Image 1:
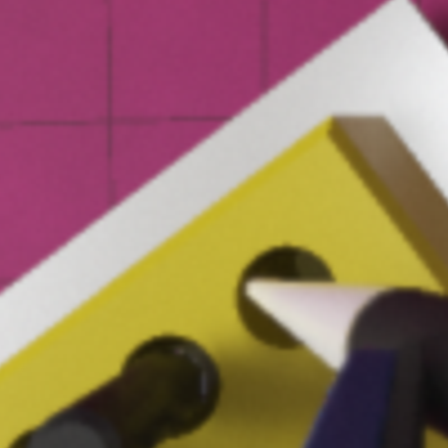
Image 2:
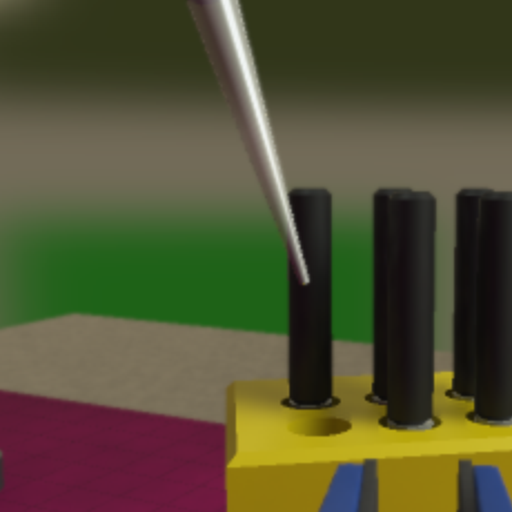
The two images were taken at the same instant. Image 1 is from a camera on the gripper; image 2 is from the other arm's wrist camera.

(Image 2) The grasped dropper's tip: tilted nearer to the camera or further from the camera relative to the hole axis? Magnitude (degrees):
10 degrees nearer
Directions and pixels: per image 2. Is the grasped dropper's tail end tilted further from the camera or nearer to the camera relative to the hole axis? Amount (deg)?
10 degrees further
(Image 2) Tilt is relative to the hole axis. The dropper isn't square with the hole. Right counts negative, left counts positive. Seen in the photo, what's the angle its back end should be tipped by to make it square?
-18°
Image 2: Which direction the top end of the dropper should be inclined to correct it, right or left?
It should be inclined to the right.
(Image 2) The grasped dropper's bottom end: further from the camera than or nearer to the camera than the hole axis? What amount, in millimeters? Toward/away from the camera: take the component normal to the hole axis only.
2 mm nearer
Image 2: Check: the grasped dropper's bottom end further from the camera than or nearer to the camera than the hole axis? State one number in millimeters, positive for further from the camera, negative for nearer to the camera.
-2
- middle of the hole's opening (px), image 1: (286, 297)
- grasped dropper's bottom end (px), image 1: (256, 288)
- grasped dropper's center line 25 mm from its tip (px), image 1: (325, 315)
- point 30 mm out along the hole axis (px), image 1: (234, 334)
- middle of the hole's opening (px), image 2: (319, 426)
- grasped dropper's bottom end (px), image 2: (305, 284)
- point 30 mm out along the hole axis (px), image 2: (318, 232)
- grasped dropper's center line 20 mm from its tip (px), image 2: (263, 155)
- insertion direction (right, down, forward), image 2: [-0.01, 0.99, 0.15]
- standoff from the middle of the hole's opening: 23 mm
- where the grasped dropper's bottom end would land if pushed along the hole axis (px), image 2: (306, 431)
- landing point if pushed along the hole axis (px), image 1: (292, 266)
